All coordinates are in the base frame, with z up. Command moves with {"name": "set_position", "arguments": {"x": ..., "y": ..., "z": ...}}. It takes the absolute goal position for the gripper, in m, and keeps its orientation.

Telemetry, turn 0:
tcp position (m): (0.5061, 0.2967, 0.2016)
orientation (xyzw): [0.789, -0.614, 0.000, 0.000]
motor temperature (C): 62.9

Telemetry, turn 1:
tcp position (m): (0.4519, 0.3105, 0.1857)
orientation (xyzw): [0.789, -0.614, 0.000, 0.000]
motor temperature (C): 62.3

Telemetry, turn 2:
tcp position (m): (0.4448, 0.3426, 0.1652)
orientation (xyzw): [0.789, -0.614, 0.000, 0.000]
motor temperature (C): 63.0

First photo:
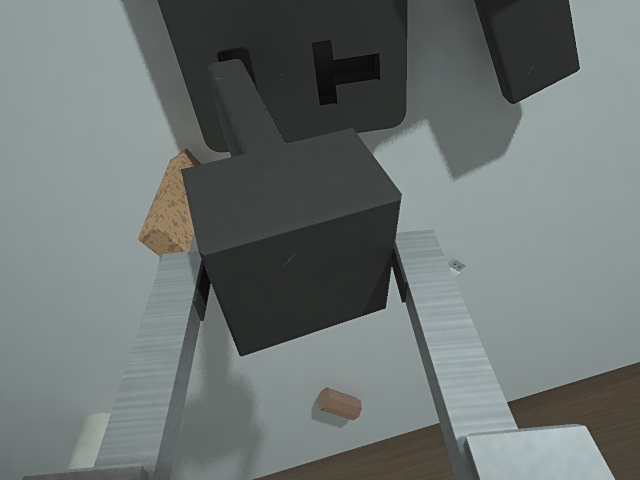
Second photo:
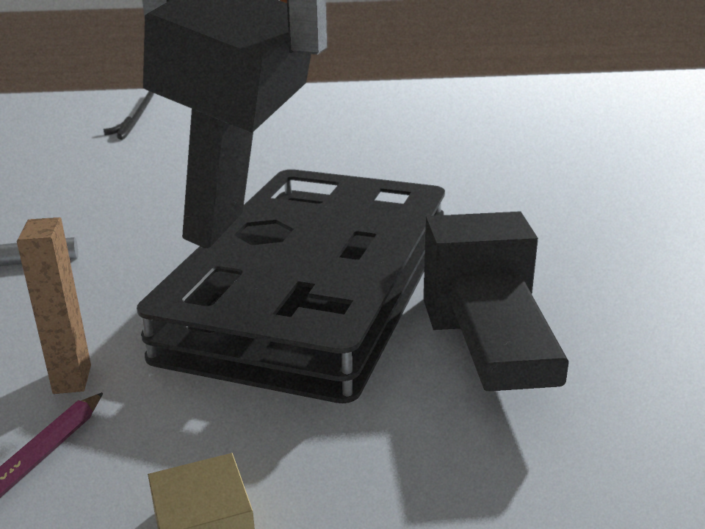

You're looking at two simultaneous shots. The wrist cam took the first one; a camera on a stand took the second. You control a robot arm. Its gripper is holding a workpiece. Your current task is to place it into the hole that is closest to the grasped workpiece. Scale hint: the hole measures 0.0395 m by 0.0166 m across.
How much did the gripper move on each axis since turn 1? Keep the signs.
(-0.0071, 0.0321, -0.0205)
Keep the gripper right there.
{"name": "set_position", "arguments": {"x": 0.4448, "y": 0.3426, "z": 0.1652}}
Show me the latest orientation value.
[0.789, -0.614, 0.000, 0.000]
